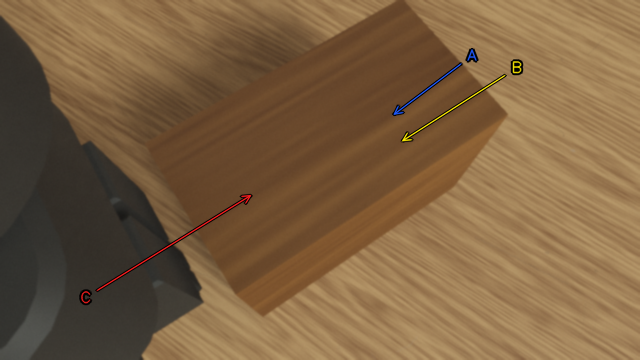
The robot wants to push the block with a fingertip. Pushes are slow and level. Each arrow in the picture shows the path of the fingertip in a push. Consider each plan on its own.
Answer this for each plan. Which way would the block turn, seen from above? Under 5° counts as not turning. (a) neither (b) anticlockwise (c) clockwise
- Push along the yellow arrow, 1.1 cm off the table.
a
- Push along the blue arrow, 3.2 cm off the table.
a
